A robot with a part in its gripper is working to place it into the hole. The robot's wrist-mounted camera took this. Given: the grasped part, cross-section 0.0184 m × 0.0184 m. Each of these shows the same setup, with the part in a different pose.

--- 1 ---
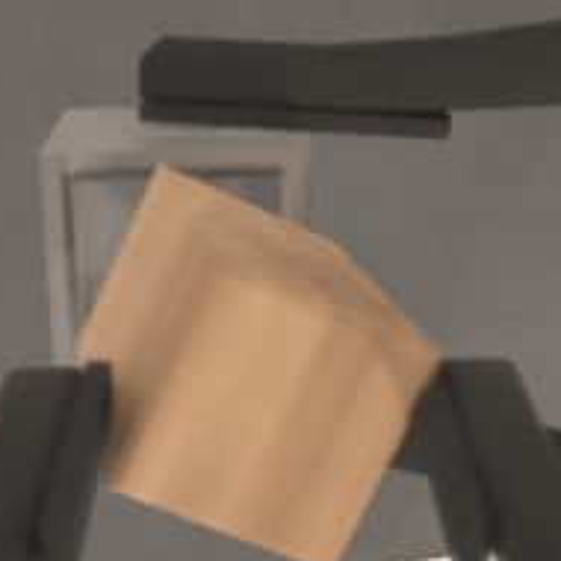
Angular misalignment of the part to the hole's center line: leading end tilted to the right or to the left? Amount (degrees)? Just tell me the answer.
9° left
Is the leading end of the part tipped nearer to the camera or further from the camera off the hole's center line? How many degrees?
4° further
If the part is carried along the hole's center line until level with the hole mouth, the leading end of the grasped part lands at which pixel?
(206, 282)
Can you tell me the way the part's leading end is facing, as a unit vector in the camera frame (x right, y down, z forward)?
[-0.17, -0.30, 0.94]

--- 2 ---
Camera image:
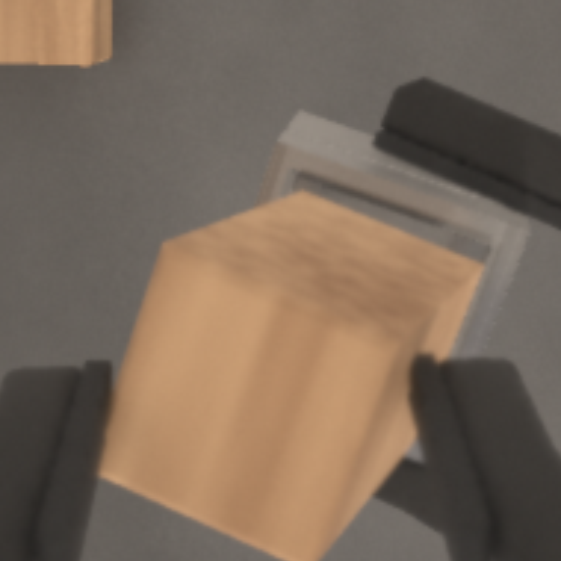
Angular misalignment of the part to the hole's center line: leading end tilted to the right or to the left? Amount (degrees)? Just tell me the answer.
10° right
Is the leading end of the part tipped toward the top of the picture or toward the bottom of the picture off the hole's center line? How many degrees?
4° down
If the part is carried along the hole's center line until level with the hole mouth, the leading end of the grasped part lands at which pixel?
(362, 306)
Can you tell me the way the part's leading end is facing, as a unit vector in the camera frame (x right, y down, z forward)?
[0.28, -0.21, 0.94]

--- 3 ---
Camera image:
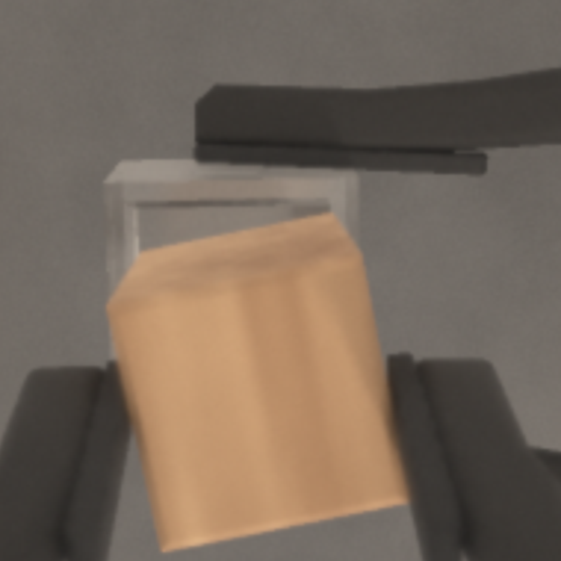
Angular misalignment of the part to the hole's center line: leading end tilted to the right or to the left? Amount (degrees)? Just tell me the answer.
0°
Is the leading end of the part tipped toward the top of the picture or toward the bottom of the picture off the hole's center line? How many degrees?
3° down
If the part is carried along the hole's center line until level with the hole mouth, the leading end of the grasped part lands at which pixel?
(256, 307)
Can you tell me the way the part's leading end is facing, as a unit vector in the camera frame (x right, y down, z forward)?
[-0.02, -0.19, 0.98]

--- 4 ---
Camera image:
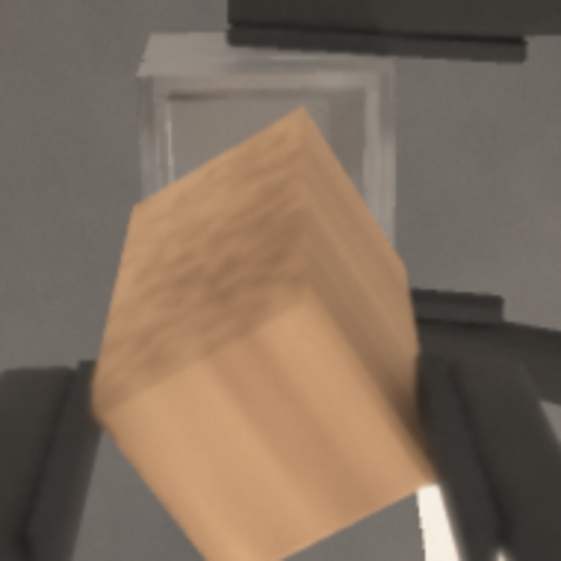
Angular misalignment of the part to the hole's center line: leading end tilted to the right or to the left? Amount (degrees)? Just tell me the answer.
1° right
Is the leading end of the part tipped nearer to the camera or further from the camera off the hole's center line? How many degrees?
6° nearer
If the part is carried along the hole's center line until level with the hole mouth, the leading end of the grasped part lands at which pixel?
(269, 198)
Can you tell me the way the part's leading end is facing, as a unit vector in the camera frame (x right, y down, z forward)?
[0.00, -0.48, 0.88]

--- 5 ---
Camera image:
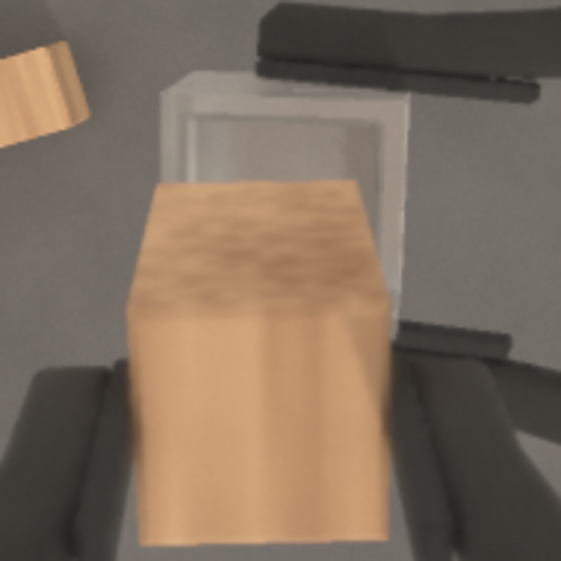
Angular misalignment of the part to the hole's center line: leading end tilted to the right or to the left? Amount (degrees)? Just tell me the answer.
7° left
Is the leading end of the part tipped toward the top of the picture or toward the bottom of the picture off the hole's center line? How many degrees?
3° up
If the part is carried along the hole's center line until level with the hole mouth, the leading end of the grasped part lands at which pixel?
(278, 235)
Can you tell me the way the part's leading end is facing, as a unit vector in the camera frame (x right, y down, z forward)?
[-0.02, -0.35, 0.94]

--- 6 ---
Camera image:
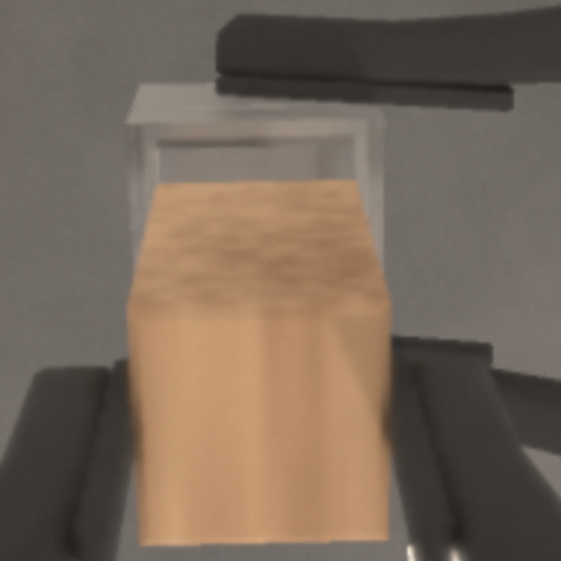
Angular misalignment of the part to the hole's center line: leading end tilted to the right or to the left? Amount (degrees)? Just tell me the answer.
0°
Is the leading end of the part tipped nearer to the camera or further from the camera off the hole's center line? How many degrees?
0°
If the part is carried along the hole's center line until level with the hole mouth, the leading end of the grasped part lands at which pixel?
(257, 246)
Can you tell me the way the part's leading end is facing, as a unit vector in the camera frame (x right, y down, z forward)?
[-0.02, -0.35, 0.94]

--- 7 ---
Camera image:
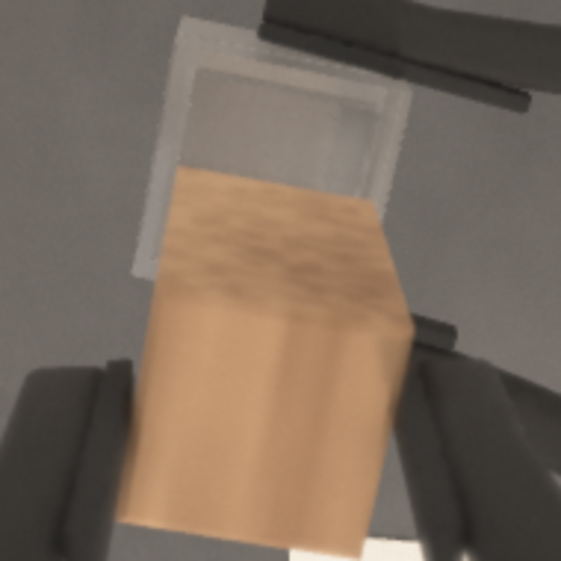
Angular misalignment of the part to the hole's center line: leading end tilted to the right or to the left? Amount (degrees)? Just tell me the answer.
0°
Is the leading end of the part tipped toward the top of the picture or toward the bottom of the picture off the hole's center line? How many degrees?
0°
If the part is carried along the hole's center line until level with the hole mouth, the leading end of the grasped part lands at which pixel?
(257, 219)
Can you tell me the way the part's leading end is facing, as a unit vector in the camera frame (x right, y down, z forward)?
[-0.02, -0.35, 0.94]
